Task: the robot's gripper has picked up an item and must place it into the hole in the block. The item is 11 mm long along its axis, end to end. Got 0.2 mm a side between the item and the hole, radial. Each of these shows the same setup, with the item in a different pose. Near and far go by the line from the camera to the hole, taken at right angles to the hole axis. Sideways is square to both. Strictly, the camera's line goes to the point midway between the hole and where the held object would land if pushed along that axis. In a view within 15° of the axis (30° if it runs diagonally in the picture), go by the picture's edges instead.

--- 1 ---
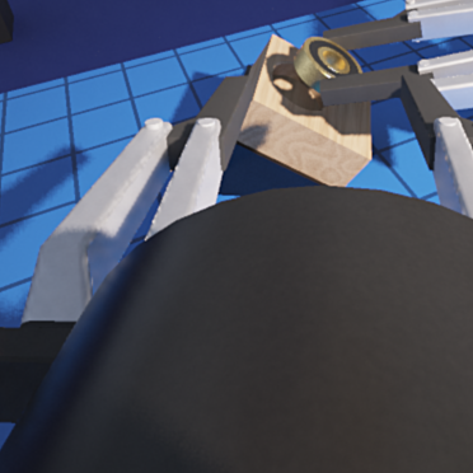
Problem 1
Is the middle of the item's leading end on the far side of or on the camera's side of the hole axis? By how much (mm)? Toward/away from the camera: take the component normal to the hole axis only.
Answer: Camera's side, 12 mm

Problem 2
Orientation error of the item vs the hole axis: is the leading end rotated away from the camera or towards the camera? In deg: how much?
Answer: Towards, 2 deg

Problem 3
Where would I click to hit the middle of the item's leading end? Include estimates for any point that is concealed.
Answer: [323, 74]

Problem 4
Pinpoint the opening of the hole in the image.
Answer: [301, 85]

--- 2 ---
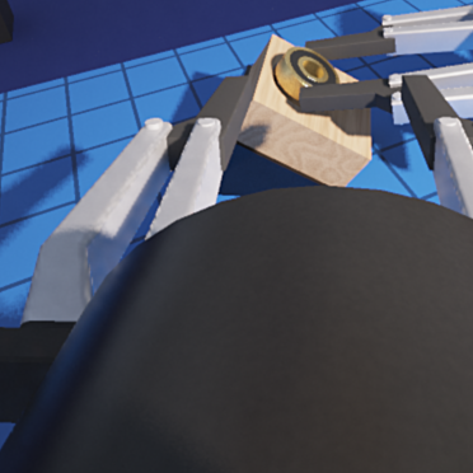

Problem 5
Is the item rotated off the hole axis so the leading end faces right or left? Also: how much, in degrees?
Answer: Left, 1 deg

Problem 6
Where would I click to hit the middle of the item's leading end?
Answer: [303, 82]

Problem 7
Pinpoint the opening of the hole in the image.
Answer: [301, 85]
